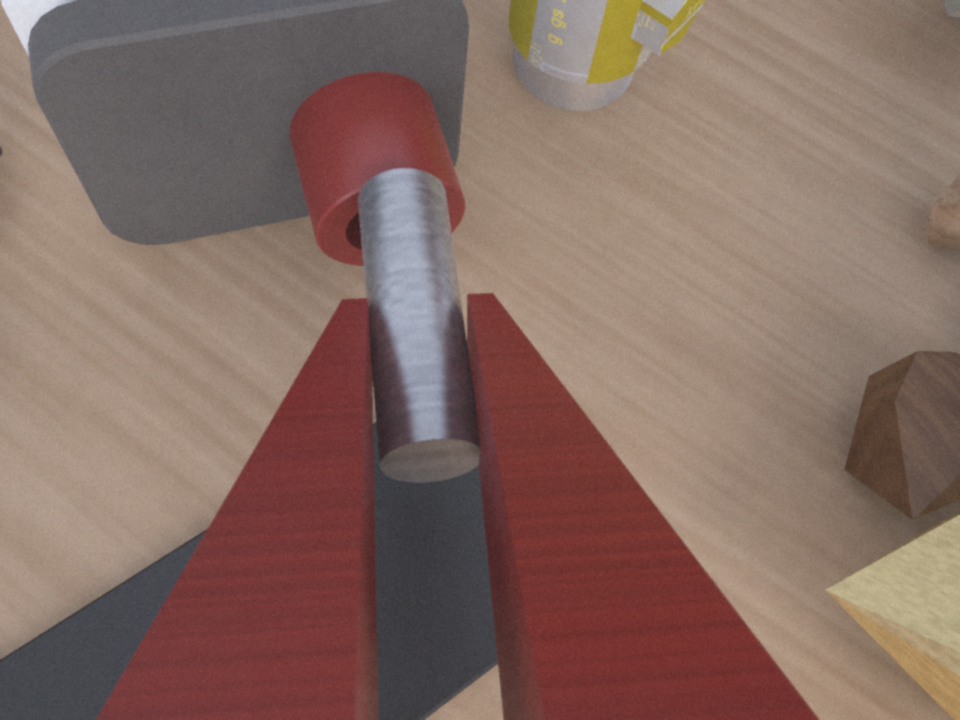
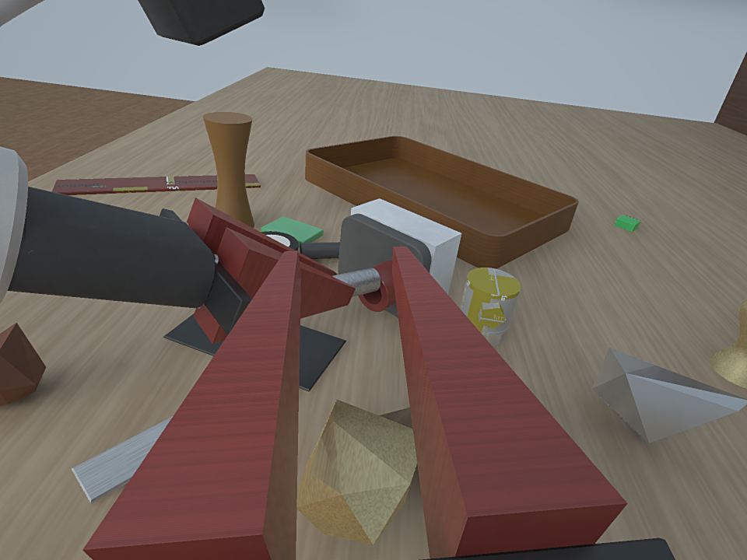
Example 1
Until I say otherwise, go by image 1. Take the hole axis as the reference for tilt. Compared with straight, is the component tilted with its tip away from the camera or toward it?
It's tilted with its tip away from the camera.

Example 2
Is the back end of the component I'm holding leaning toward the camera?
Yes.

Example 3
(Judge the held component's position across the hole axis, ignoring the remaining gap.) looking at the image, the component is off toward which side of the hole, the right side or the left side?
the right side

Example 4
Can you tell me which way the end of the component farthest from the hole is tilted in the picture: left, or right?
Left

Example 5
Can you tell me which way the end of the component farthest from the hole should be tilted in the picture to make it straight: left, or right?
Right

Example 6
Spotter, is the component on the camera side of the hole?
Yes
